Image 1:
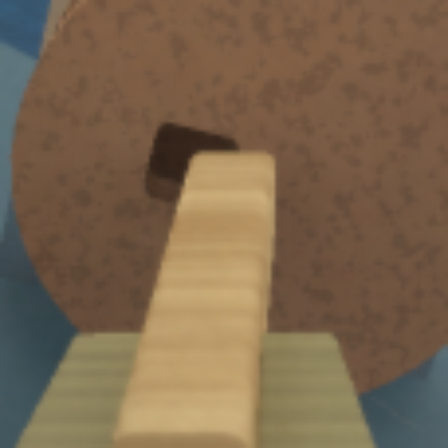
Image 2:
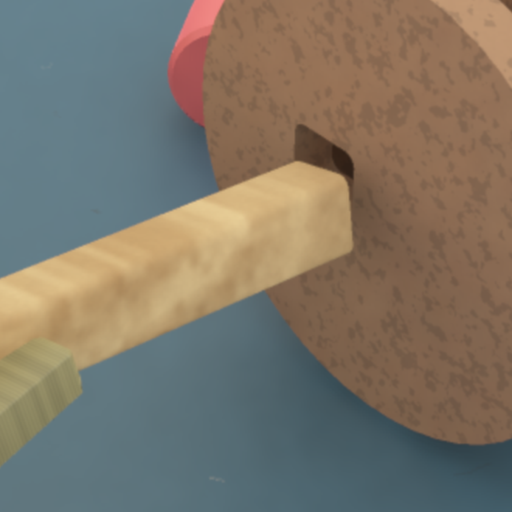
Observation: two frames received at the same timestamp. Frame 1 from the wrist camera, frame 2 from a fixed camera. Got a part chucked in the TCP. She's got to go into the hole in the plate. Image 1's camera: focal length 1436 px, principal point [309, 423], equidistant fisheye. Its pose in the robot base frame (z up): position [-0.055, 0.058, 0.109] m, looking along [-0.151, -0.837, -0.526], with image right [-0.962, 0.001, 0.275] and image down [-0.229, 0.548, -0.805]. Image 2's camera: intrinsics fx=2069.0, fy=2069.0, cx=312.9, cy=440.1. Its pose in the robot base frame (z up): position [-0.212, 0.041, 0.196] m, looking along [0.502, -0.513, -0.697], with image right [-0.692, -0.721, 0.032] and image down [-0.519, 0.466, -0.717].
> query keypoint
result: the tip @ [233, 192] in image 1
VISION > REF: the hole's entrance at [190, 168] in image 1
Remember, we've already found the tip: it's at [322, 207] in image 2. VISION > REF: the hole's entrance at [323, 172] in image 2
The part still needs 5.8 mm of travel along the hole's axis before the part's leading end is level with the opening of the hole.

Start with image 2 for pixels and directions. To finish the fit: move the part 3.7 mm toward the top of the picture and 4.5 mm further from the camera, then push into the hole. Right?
No. Swing the part's back end 6 degrees toward the bottom of the picture and 3 degrees further from the camera, pivoting on its tip. Turn it 16 degrees clockwise, as seen from its back end. Then make that move, and push it straight in.
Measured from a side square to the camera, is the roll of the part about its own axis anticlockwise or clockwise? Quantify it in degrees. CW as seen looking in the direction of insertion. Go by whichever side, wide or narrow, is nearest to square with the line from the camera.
Clockwise, 28 degrees
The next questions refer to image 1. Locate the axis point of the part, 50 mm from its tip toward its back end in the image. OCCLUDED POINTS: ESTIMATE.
[204, 358]
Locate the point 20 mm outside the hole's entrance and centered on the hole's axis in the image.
[178, 236]
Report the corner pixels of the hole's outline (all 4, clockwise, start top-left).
[159, 119], [242, 140], [220, 215], [140, 195]
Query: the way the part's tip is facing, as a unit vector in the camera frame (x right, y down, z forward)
[0.01, -0.45, 0.89]
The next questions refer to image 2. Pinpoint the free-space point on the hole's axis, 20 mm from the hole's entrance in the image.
[207, 236]
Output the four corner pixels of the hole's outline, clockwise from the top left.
[295, 118], [354, 157], [350, 225], [293, 187]
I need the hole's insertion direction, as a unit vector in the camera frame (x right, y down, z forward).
[0.72, -0.47, 0.51]
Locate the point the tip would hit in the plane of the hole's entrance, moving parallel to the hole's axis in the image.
[354, 188]
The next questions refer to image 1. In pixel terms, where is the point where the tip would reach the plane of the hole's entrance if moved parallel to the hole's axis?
[235, 174]
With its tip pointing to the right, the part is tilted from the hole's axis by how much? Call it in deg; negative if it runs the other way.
+1
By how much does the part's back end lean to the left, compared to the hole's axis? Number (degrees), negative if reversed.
+1
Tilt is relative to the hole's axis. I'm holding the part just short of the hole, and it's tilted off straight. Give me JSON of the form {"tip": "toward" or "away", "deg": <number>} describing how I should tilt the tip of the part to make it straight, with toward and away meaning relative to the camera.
{"tip": "toward", "deg": 6}
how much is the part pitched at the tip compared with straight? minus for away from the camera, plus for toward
-6°
